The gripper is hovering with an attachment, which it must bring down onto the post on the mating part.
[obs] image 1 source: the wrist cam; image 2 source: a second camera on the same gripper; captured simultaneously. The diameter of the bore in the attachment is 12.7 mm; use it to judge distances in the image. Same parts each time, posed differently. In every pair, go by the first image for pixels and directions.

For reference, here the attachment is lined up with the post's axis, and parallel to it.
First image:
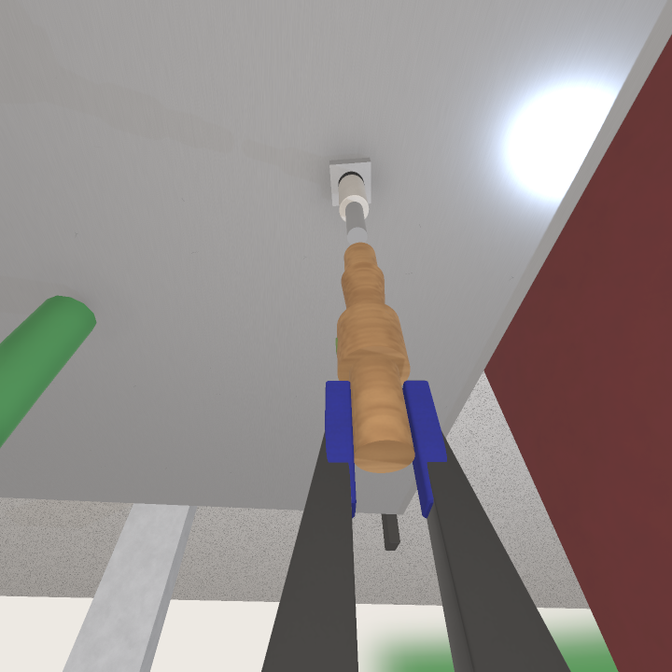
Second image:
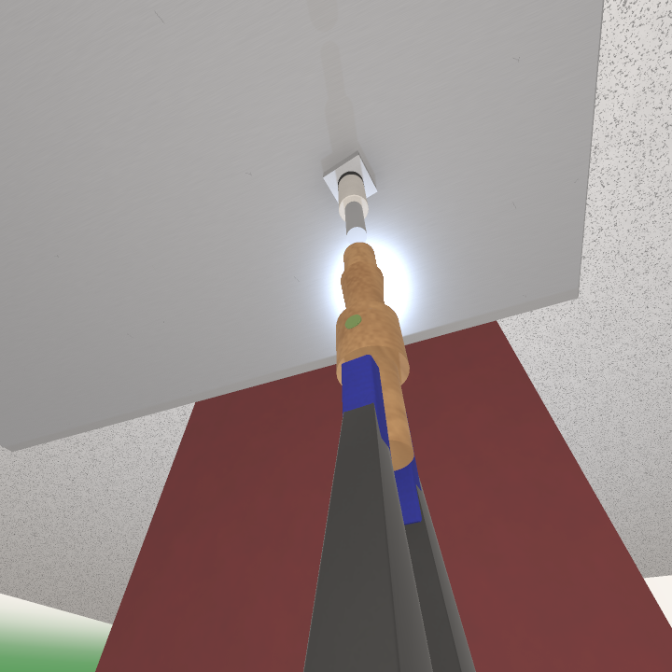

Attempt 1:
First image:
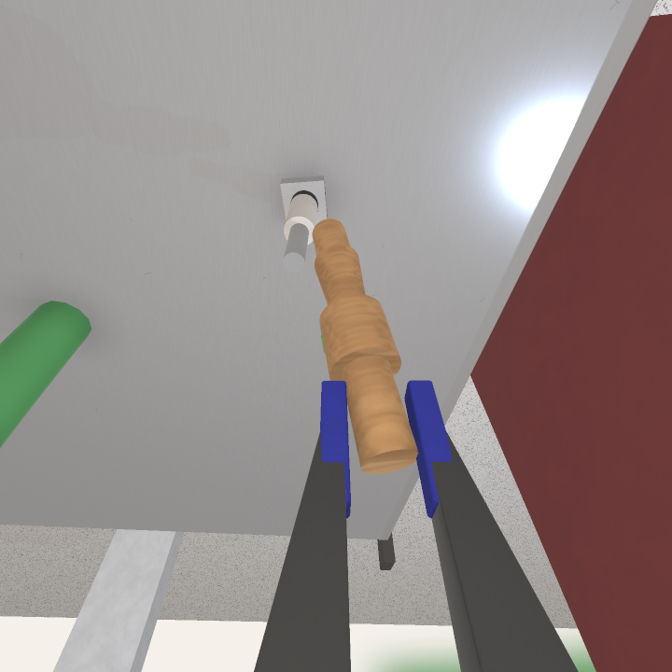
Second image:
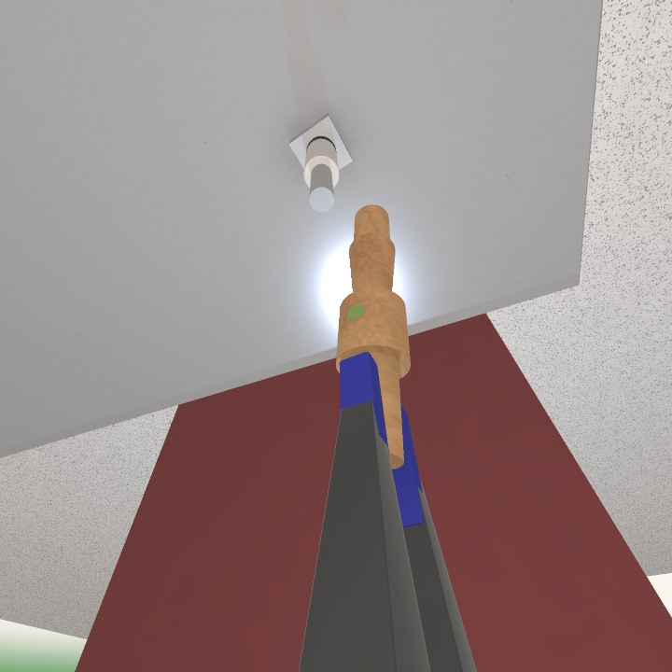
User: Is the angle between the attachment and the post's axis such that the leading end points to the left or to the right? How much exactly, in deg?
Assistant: left, 11°

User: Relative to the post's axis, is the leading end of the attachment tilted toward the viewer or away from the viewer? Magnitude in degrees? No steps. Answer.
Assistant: toward, 9°

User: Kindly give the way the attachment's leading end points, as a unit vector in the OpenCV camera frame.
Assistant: [-0.17, -0.75, 0.64]

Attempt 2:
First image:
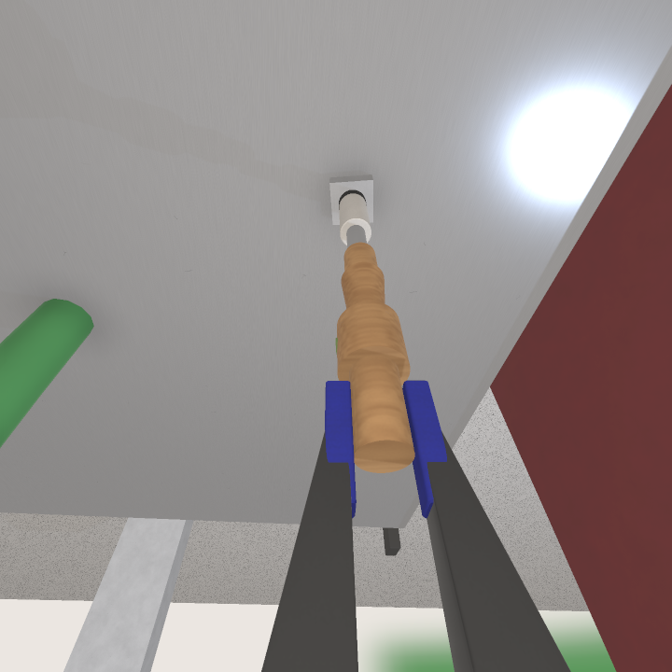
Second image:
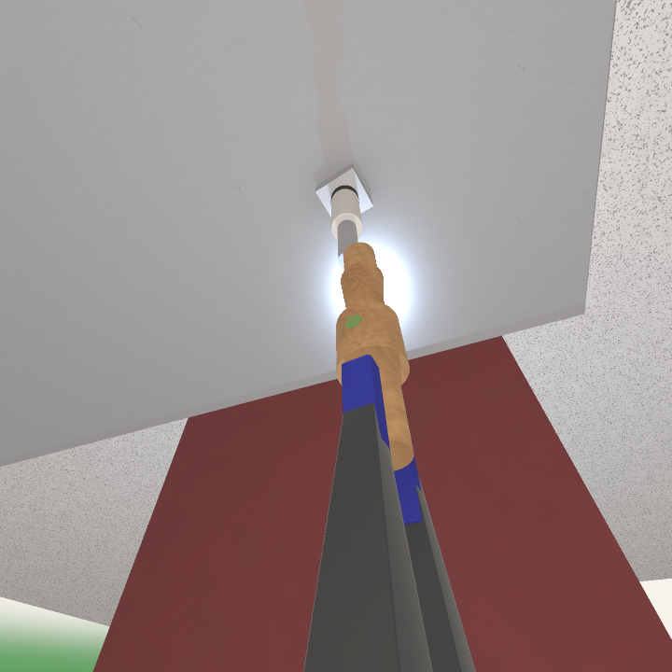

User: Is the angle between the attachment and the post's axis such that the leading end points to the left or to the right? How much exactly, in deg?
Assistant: 0°

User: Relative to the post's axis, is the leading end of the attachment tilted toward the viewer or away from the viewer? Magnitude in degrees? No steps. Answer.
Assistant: 0°

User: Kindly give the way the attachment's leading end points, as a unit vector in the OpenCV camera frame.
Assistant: [-0.01, -0.65, 0.76]

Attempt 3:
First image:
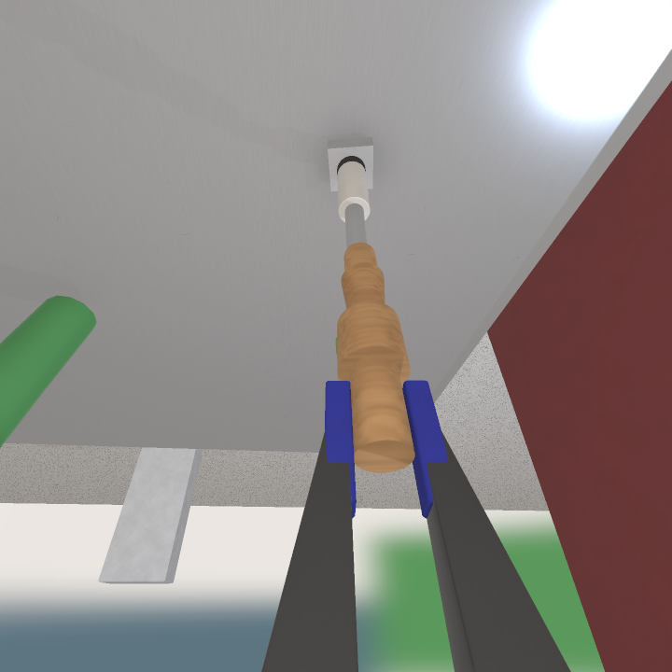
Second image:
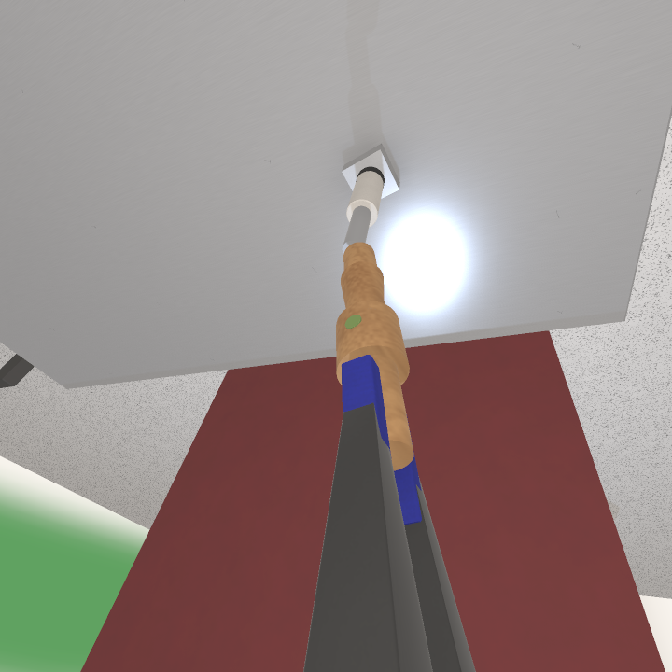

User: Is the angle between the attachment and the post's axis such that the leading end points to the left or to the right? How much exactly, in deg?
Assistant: left, 1°

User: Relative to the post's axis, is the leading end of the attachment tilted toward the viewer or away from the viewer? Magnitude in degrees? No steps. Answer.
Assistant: away, 12°

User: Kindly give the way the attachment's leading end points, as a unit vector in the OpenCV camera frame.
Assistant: [-0.01, -0.65, 0.76]
